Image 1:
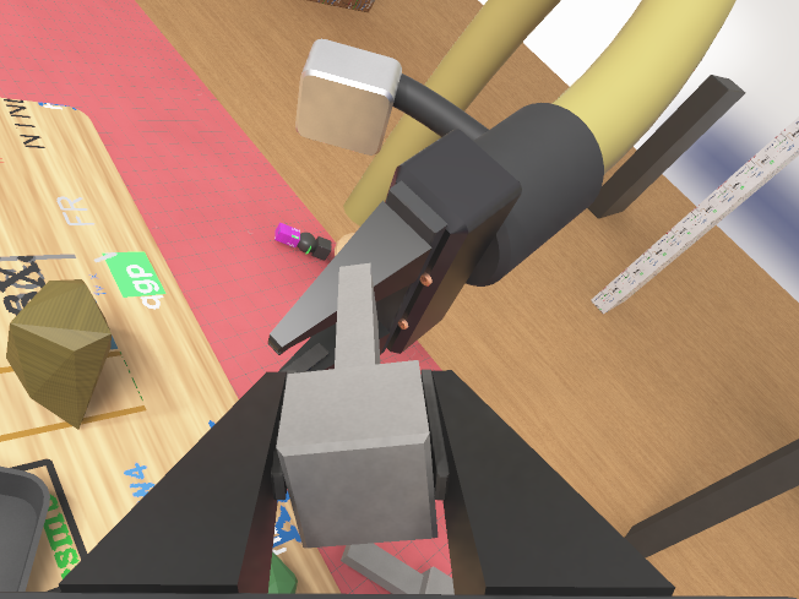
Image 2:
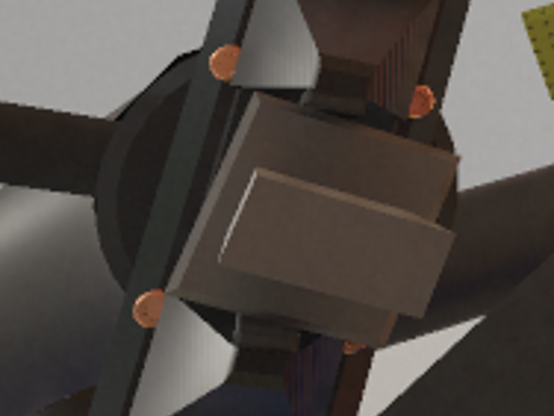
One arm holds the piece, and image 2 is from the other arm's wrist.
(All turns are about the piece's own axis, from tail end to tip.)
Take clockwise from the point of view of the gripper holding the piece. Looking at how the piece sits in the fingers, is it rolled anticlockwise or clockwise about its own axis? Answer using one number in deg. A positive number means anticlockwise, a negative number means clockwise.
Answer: +6.9

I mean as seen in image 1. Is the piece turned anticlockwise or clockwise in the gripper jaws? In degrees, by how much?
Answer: 6.9° anticlockwise

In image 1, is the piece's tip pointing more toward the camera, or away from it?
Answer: away

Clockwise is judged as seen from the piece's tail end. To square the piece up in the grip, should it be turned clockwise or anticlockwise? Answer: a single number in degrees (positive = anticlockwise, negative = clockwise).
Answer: -6.9

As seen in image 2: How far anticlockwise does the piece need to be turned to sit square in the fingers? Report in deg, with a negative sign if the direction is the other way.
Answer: +6.9
